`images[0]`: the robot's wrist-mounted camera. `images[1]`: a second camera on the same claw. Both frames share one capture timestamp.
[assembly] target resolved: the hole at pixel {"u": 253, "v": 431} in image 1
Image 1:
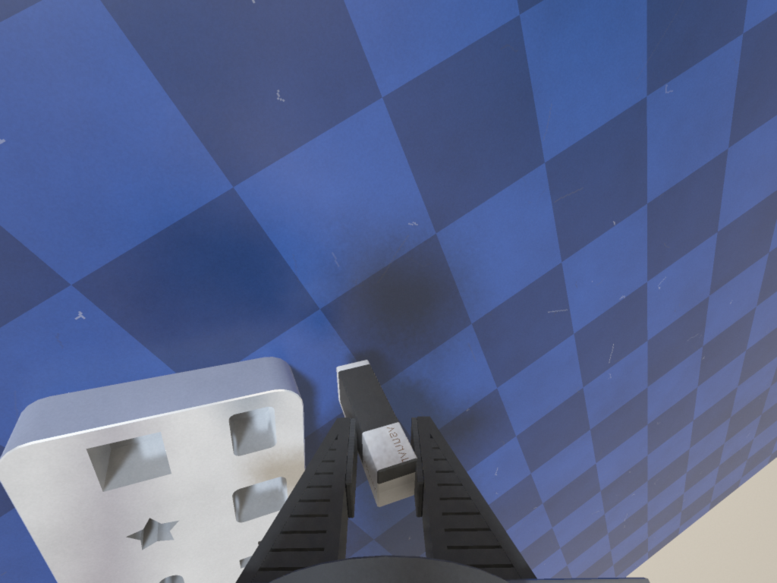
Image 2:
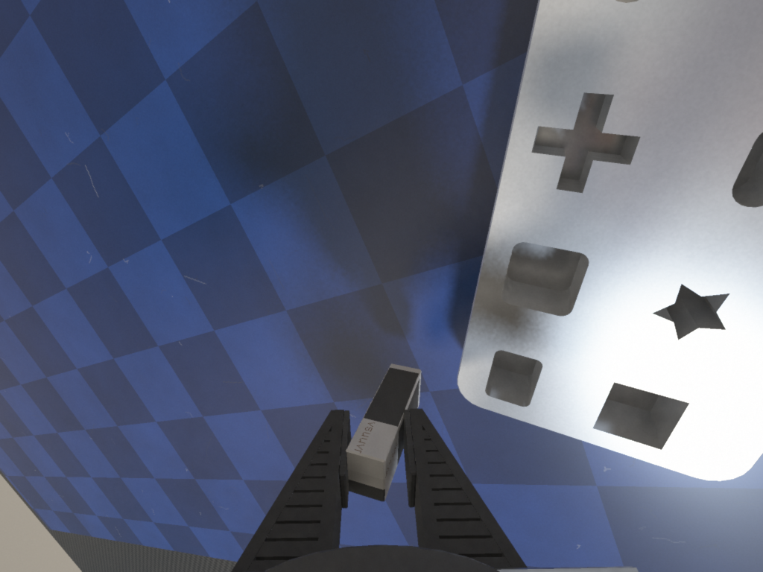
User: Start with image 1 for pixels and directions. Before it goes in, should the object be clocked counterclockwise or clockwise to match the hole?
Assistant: clockwise
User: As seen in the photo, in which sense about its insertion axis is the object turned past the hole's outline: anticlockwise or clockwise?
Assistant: anticlockwise
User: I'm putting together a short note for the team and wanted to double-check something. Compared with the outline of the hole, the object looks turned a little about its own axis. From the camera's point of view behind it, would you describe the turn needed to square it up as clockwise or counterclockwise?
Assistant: Clockwise
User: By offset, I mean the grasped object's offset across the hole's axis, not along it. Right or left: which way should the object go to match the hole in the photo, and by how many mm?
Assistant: Left, 37.3 mm
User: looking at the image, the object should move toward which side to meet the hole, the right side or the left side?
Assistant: the left side
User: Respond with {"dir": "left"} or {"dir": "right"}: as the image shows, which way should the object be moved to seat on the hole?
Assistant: {"dir": "left"}
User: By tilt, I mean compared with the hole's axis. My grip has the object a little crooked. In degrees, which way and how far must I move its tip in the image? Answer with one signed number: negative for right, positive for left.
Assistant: 3°
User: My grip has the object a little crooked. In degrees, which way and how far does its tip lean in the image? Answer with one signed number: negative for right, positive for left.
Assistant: -3°
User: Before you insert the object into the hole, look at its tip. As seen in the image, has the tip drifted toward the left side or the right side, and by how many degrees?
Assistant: The right side, 3 degrees
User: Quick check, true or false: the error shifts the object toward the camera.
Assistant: True
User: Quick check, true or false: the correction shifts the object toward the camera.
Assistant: False
